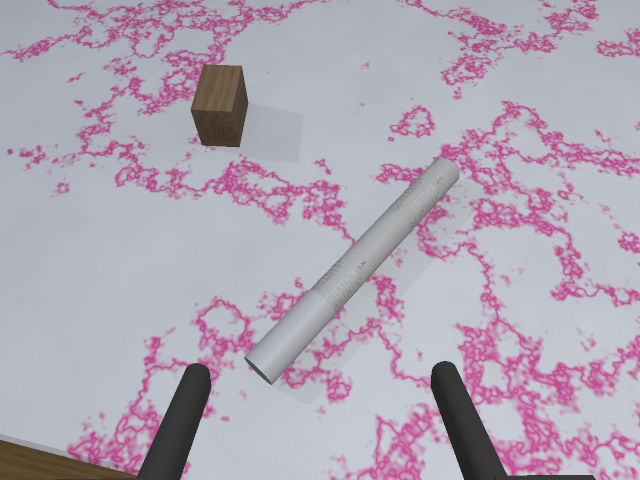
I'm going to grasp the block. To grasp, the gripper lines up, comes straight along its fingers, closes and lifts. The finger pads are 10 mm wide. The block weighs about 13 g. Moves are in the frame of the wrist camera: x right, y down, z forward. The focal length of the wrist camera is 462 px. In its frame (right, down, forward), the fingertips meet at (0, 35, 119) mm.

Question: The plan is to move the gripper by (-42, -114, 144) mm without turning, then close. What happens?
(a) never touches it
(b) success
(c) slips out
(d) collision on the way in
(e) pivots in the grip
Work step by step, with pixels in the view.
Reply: Open fingertips: (197, 101) and (296, 100)
Their height above the table: 14 mm
Way in: clear.
The fingers overlap it by 25 mm from their tips.
Width at the pads: 22 mm
Once gripped, the pads press on it head-on.
Weight: about 13 g
Center of mass: (221, 106)
The pads can hold that.
Answer: b
